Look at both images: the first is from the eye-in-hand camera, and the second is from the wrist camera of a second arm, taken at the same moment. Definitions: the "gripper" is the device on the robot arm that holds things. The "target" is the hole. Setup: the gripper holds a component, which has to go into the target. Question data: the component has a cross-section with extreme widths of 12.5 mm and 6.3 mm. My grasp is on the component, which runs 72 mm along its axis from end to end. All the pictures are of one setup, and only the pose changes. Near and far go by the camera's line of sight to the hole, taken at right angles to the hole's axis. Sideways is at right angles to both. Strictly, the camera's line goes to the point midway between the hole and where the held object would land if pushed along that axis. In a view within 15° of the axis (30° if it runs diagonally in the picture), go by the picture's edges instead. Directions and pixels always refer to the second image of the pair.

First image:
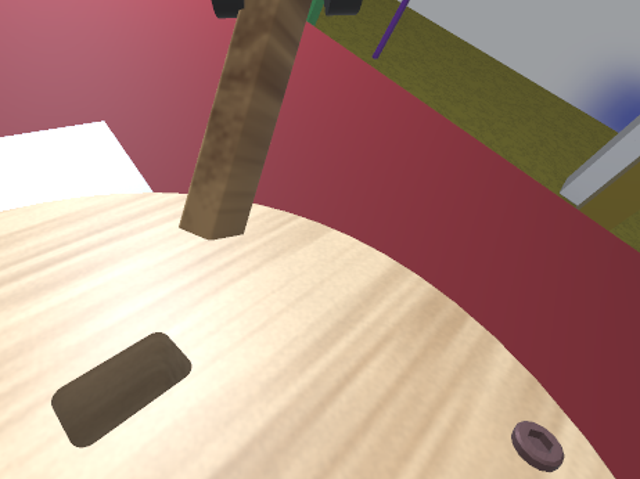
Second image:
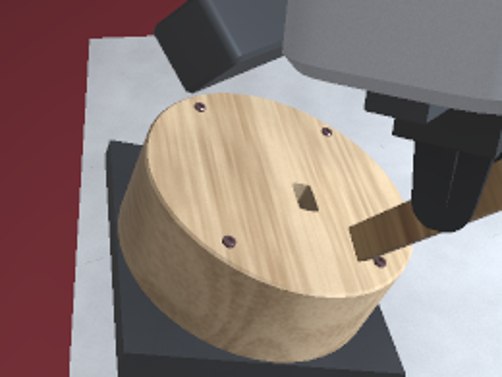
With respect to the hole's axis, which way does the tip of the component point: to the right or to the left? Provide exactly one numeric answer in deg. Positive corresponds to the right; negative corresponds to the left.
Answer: -21
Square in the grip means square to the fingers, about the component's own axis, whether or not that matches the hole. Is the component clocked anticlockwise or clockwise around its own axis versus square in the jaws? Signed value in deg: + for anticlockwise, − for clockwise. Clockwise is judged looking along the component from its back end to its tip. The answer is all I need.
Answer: -20
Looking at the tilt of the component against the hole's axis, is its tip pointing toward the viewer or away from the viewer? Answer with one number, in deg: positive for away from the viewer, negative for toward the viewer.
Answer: +16
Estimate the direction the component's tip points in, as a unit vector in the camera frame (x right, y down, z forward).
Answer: [-0.48, 0.33, 0.81]

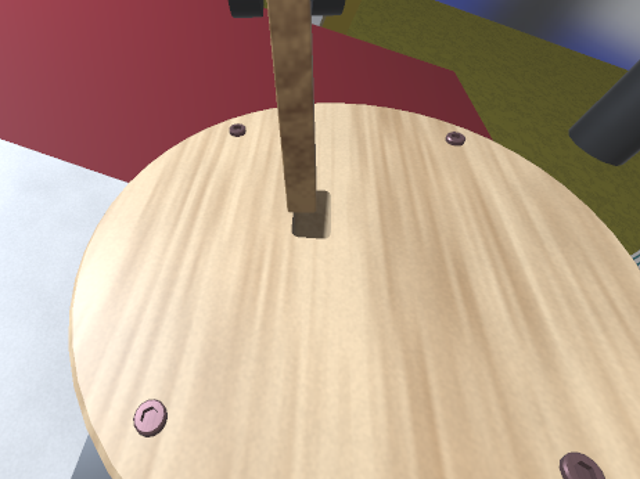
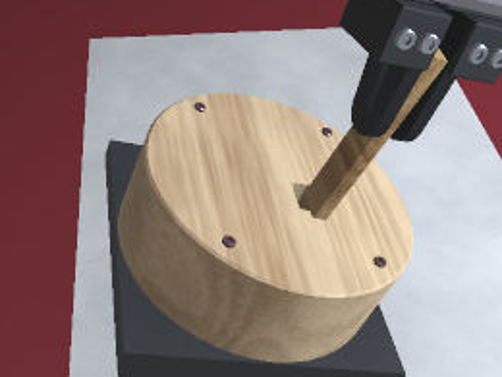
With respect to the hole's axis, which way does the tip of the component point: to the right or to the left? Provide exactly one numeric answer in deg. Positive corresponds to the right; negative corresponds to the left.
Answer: -5
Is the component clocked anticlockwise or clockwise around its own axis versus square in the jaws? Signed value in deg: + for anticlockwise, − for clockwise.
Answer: -3
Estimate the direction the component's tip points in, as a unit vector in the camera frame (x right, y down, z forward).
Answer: [-0.40, 0.68, 0.61]
